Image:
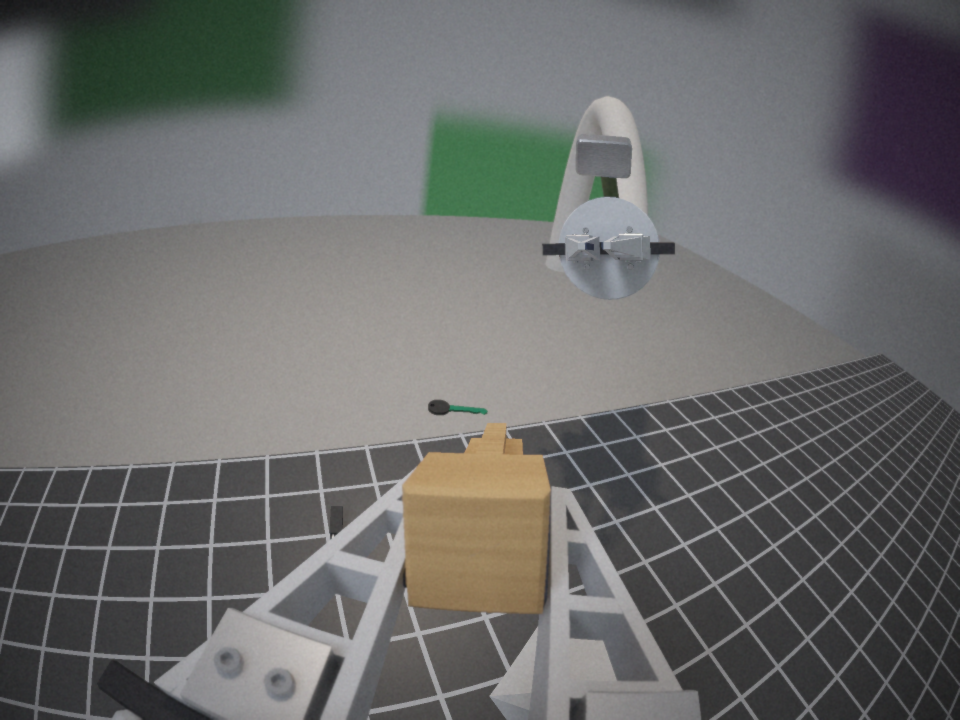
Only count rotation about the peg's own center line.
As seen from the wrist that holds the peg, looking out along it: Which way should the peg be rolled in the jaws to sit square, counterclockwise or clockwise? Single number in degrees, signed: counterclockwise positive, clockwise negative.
-8.4
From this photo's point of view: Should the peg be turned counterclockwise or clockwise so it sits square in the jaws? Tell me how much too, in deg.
8.4° clockwise
